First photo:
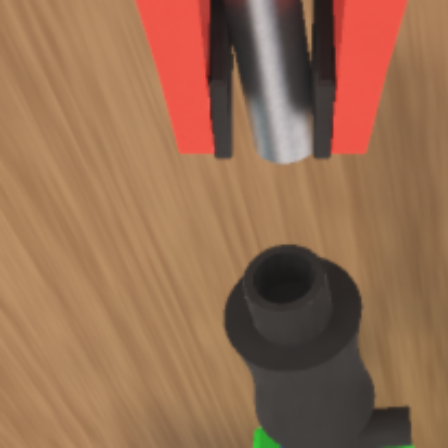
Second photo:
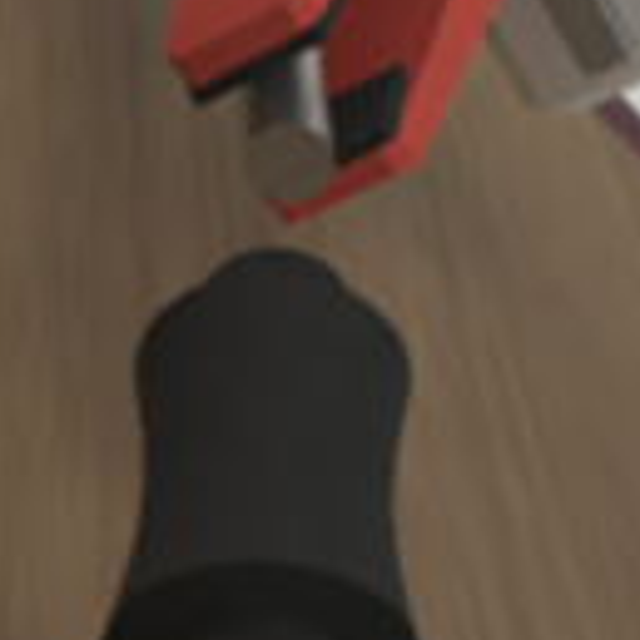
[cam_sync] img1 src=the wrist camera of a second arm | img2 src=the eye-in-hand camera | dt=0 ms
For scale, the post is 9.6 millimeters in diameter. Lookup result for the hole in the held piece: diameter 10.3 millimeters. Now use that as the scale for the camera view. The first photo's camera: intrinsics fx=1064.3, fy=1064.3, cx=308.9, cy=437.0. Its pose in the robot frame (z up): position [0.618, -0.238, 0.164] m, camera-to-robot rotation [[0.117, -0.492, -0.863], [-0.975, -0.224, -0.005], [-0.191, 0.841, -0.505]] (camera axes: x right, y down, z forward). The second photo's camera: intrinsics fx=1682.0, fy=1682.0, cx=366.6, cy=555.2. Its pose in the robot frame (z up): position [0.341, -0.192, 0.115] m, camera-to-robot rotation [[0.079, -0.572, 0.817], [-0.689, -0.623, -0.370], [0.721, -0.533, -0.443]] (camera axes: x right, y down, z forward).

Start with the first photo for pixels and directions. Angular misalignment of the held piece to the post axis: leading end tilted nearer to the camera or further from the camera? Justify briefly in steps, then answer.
Leading end at [283, 277]
50 mm back along its center line: [319, 417]
If it were straight, that would be at [315, 437]
The difference has a component of 18.3 px further from the camera
At about 4.07 px/mm, that's 18.3 / 4.07 = 4.5 mm
Its tail end leans asin(4.5 / 50) = 5° that way, so its leading end points nearer to the camera
=> nearer

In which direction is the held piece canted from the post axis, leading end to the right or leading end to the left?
left

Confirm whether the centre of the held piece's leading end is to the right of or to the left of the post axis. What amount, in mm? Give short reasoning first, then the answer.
Leading end at [283, 277], post at [286, 139]
Gap along the axis ≈ 29.7 mm
Pushed straight on, it lands at [256, 140]
Its miss has a component of 29.3 px to the left
Scale that way ≈ 7.06 px/mm
Offset = 29.3 / 7.06 = 4.2 mm
=> 4.2 mm left
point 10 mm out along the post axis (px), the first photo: [294, 190]
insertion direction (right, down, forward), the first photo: [-0.11, -0.53, -0.84]
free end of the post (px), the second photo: [289, 163]
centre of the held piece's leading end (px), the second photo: [276, 305]
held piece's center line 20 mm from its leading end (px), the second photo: [269, 461]
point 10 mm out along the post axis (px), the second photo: [293, 216]
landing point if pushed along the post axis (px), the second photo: [264, 135]
